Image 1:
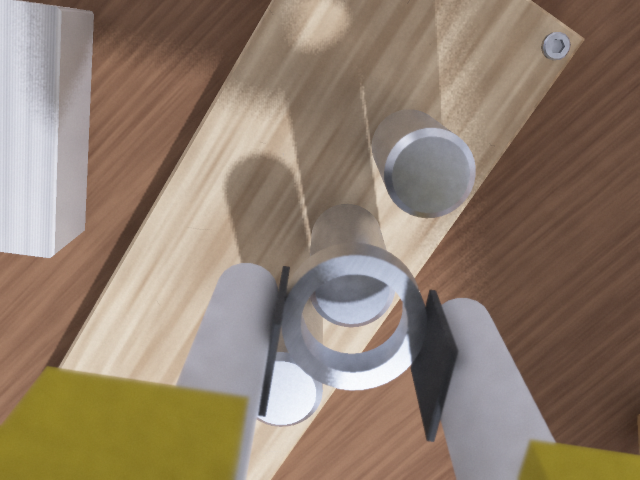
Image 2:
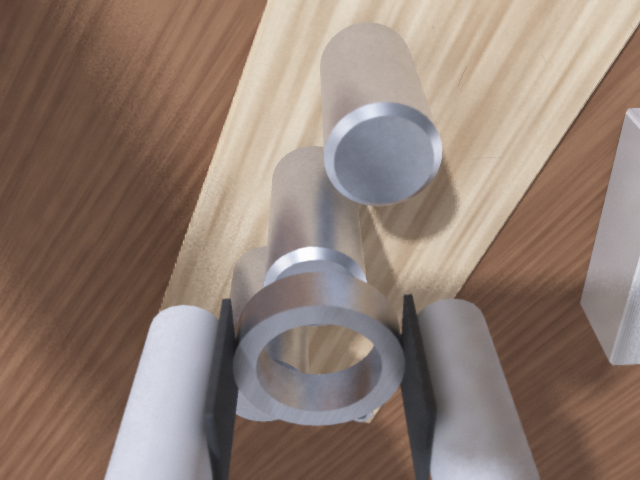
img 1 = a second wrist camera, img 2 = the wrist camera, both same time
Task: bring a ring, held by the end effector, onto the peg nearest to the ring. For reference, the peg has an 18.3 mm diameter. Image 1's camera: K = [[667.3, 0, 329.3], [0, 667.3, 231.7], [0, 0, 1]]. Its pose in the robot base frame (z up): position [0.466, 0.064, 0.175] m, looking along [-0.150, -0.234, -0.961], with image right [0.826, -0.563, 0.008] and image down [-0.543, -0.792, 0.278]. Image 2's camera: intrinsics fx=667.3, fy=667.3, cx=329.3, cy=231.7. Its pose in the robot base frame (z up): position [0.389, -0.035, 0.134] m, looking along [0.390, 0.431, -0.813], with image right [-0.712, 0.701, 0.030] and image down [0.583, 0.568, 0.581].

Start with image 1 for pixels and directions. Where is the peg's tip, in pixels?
(352, 289)
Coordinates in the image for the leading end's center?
(352, 307)
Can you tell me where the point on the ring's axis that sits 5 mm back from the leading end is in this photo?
(353, 318)
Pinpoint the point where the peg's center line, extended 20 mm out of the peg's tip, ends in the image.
(356, 330)
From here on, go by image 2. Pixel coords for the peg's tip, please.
(315, 293)
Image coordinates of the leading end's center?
(318, 333)
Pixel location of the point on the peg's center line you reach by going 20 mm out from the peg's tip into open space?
(317, 380)
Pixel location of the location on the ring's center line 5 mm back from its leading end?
(318, 355)
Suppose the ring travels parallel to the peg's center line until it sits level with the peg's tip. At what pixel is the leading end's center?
(317, 293)
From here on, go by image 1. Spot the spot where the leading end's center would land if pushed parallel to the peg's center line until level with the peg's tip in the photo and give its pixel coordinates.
(350, 289)
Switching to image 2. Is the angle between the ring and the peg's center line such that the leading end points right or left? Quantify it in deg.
0 degrees
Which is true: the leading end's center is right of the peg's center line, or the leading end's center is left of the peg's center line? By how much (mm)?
Right, 0.3 mm
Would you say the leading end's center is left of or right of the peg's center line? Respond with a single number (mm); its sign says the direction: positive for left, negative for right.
-0.3
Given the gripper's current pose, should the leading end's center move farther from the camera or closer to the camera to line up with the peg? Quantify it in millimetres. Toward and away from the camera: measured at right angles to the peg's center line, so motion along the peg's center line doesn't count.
0.0 mm
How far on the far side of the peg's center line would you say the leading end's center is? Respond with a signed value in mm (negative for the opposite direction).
0.0
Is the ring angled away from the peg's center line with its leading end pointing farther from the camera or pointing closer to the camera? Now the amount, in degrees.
0 degrees
